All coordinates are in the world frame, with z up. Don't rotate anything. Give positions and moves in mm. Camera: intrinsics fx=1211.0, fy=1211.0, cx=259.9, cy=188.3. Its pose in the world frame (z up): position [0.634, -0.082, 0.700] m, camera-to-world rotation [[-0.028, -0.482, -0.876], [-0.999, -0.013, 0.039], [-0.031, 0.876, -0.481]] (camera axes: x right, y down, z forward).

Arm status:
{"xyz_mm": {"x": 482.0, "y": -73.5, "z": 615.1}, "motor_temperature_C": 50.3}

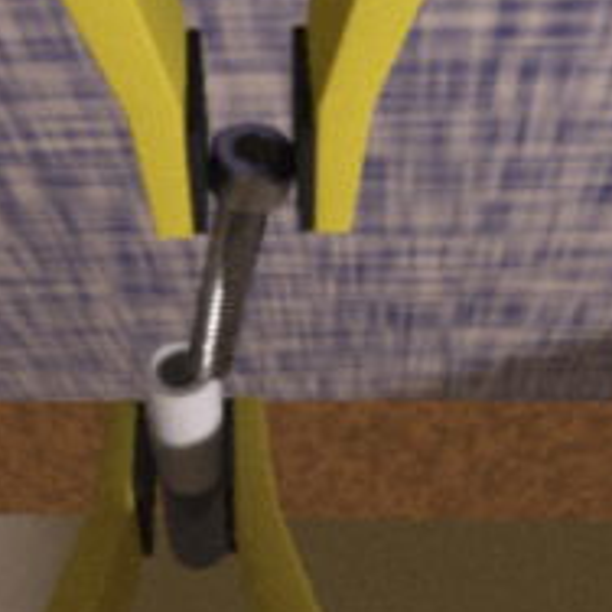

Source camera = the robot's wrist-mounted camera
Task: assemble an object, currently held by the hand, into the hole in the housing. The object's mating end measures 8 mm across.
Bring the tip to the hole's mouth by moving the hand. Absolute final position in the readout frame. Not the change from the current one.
{"x": 478.4, "y": -67.9, "z": 614.3}
